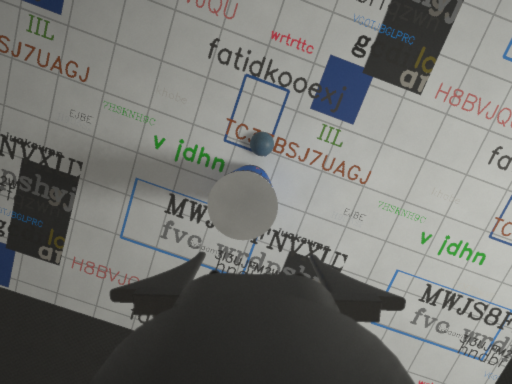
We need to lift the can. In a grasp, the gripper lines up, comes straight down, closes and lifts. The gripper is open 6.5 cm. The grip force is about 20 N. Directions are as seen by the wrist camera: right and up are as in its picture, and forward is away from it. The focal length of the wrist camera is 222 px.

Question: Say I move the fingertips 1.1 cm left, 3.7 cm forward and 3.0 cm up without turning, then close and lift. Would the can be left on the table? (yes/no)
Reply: no

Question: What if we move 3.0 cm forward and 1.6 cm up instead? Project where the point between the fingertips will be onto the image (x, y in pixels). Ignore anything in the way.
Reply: (257, 223)

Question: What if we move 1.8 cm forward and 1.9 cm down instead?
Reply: (257, 274)

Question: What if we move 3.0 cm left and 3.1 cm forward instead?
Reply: (218, 244)

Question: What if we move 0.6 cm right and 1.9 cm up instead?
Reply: (267, 224)
